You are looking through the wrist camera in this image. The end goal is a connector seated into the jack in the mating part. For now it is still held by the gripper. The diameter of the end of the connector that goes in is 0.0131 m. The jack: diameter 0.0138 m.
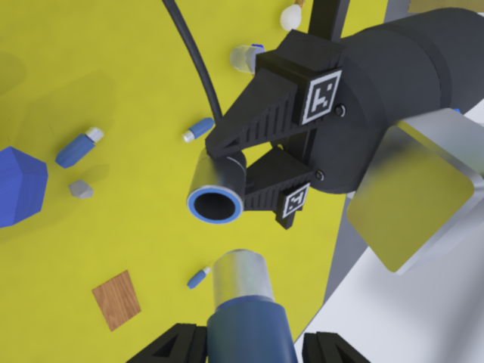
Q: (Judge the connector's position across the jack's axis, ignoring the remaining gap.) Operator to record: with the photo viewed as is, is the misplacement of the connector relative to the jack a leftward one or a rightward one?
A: Rightward

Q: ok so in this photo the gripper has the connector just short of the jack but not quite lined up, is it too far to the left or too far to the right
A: too far to the right

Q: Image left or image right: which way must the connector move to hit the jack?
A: Image left

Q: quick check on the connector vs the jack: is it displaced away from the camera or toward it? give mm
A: toward the camera, 7.6 mm

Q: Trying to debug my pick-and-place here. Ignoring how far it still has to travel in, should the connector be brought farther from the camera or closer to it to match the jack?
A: Farther

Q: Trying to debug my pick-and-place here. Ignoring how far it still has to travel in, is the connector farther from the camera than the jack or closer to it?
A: Closer

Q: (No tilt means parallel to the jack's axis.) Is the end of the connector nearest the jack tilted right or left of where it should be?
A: left

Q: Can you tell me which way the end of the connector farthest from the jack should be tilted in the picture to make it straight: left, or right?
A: Left
